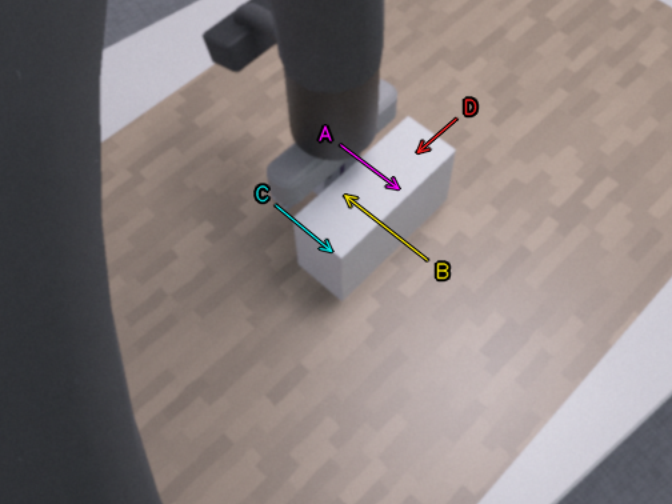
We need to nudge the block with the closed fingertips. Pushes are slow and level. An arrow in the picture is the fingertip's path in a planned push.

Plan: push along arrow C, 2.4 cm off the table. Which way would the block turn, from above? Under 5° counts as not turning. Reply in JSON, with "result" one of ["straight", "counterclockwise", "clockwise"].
{"result": "counterclockwise"}
